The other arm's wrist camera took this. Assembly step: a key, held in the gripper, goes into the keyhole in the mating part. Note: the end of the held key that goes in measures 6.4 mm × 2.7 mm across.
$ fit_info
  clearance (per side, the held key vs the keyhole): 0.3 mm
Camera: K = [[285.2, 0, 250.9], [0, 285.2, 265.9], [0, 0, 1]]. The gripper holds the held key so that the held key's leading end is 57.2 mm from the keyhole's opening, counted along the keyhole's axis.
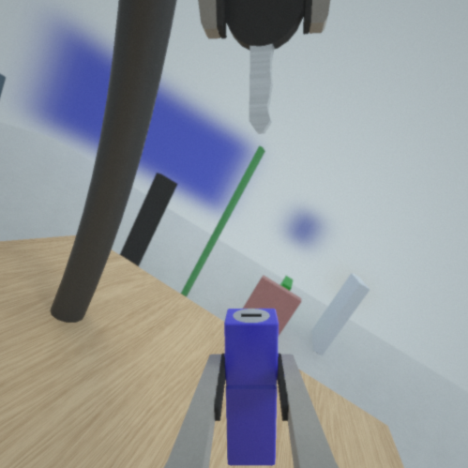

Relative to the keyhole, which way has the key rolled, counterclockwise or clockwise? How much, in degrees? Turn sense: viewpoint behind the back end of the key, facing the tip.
14 deg clockwise
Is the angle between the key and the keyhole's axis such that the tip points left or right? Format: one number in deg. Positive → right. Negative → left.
-1
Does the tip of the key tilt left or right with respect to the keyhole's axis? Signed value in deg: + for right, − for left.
-1
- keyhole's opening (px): [251, 315]
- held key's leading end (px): [260, 132]
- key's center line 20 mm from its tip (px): [262, 53]
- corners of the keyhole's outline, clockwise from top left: [241, 313], [261, 313], [261, 317], [240, 317]
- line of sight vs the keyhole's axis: 67 deg
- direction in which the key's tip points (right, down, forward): [-0.02, 0.97, 0.24]
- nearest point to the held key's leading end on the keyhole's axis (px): [251, 134]
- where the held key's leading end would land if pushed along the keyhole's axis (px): [259, 318]
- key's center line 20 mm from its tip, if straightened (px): [261, 53]
